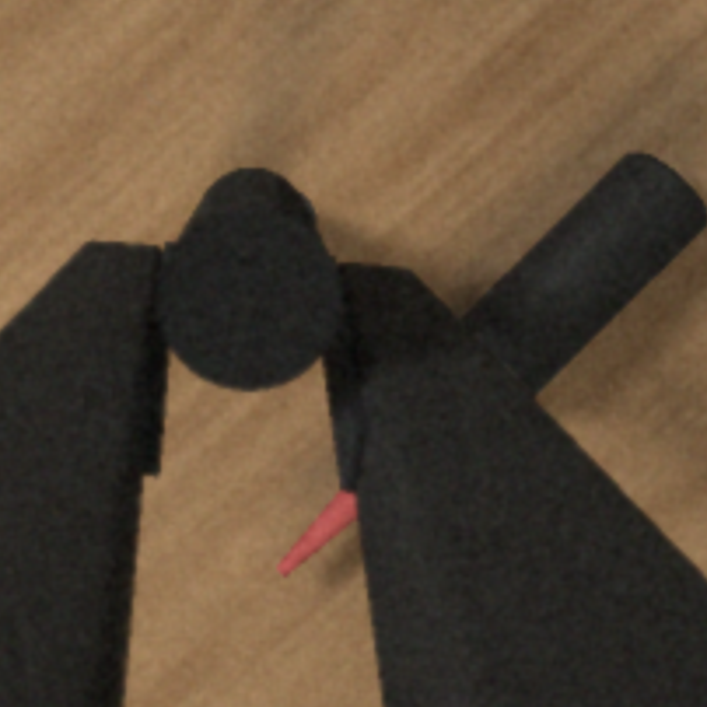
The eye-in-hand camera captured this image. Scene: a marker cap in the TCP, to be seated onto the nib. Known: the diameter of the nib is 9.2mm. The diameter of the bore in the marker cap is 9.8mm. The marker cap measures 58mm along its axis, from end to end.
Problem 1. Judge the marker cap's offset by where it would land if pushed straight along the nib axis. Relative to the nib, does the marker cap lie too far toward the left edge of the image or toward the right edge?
It lies too far toward the left edge.

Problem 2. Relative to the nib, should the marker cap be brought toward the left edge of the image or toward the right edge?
It should be brought toward the right edge.

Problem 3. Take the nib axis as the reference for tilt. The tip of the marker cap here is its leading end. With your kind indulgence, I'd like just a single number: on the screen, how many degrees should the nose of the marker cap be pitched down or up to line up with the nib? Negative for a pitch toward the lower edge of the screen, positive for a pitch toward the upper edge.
-4°

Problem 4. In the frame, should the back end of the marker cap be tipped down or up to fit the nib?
up

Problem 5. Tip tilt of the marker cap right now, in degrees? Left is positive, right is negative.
-5°

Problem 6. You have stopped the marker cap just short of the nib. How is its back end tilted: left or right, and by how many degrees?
Left, 5°

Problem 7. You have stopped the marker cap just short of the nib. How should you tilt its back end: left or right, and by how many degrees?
Right, 5°
